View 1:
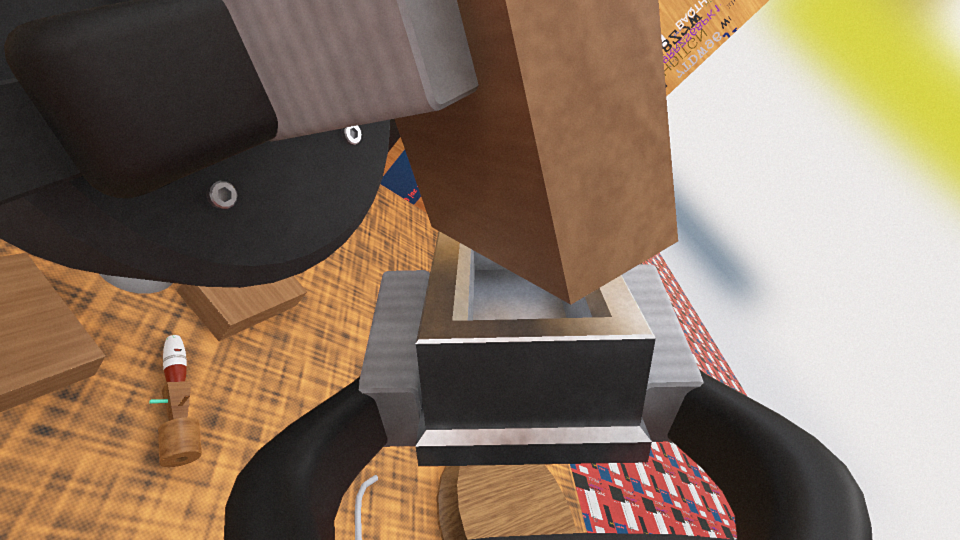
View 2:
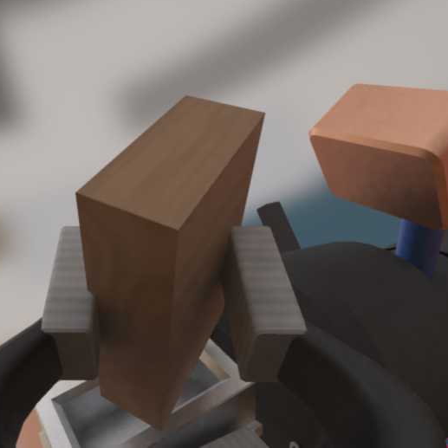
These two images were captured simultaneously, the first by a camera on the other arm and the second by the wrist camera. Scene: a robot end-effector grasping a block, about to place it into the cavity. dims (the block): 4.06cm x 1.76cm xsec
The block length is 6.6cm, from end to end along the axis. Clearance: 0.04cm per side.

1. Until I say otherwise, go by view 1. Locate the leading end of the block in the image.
[532, 233]

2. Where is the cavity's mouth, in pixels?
[520, 248]

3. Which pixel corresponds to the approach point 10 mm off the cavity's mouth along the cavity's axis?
[521, 196]

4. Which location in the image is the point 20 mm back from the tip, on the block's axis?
[501, 104]

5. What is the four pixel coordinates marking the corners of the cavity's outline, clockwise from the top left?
[472, 209], [555, 207], [594, 309], [466, 312]

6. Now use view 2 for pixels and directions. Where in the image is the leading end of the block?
[166, 350]

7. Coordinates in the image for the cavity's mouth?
[140, 388]

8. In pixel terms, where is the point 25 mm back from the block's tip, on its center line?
[171, 293]

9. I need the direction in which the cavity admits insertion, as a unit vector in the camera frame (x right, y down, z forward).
[0.13, 0.87, 0.47]

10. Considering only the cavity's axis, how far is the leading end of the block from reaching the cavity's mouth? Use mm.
7.6 mm

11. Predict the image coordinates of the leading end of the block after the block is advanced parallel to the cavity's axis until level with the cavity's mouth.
[169, 369]

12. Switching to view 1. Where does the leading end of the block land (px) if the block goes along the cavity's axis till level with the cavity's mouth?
[531, 275]

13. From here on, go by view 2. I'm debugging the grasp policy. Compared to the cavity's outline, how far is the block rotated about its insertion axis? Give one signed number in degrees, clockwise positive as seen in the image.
-30°

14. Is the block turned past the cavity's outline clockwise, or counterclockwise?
counterclockwise

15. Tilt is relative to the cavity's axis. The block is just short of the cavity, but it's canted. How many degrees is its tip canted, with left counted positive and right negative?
+6°

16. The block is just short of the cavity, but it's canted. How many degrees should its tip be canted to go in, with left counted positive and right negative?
-6°

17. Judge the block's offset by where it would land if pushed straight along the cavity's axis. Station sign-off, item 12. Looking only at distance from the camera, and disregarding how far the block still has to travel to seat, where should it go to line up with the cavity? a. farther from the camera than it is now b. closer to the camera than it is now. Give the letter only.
b

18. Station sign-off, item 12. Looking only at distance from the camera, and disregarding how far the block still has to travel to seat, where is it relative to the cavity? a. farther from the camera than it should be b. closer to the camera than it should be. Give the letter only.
a

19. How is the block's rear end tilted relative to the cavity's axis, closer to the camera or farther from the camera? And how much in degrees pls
12 deg closer

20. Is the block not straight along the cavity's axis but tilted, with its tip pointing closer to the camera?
no

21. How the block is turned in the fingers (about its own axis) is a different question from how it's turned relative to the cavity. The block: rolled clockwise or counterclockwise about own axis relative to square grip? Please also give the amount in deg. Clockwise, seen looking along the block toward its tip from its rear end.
30 deg clockwise

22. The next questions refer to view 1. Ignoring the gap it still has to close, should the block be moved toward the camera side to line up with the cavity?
No

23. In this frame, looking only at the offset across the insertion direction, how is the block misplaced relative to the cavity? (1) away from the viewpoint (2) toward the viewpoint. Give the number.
2
